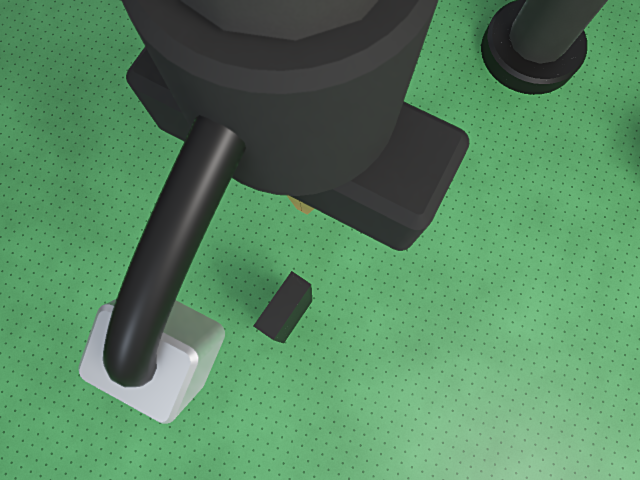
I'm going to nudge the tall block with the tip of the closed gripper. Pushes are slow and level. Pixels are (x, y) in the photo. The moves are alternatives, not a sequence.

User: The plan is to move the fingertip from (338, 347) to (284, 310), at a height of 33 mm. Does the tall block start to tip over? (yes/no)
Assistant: yes

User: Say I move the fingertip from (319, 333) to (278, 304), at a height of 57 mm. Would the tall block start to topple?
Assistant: Yes.
